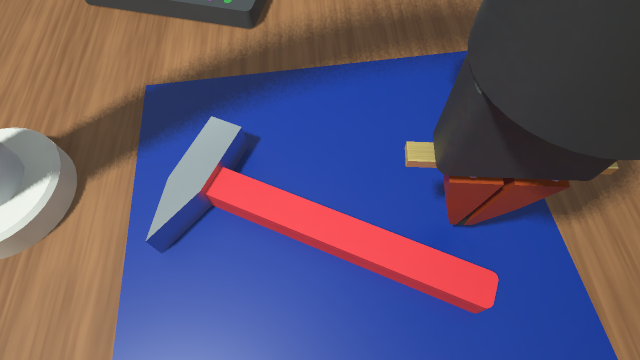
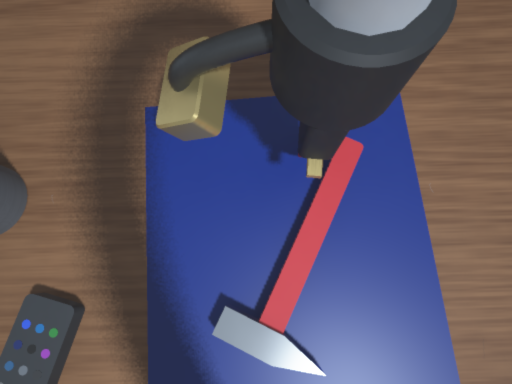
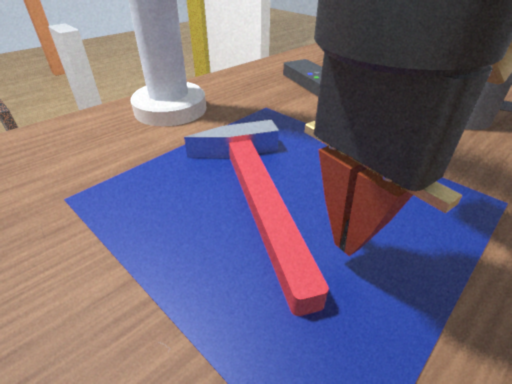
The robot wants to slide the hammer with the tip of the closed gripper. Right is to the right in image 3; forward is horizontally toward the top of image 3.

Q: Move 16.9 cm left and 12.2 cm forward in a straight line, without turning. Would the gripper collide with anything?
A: Yes
